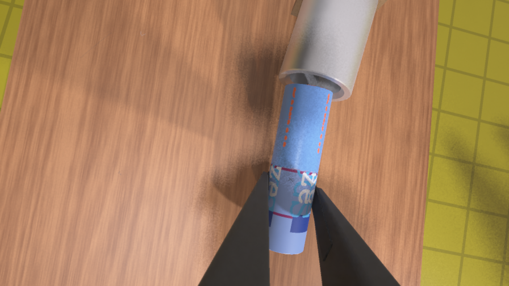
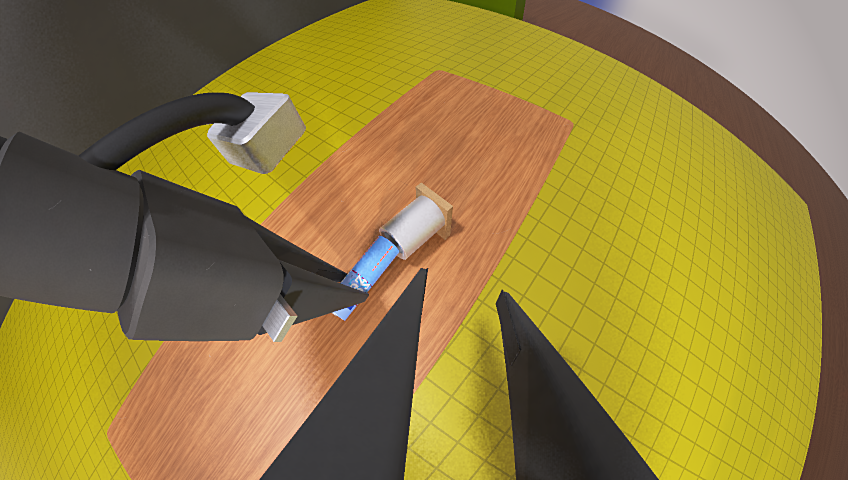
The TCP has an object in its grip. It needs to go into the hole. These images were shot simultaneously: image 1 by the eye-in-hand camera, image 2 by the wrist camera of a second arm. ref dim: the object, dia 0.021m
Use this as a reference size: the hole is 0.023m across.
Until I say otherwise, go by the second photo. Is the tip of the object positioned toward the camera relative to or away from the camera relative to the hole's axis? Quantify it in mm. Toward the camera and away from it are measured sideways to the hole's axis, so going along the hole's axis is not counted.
0.5 mm away
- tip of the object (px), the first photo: [308, 89]
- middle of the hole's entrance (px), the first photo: [313, 87]
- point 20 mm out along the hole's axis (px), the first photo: [300, 129]
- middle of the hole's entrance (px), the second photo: [392, 244]
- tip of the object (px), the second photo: [389, 243]
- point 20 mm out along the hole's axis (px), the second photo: [373, 259]
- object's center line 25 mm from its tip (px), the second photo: [369, 267]
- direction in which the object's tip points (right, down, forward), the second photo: [0.59, -0.75, 0.30]
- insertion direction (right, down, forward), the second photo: [0.70, -0.62, 0.35]
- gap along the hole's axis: 1.8 mm
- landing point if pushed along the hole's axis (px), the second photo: [390, 242]
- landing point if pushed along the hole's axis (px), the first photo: [310, 85]
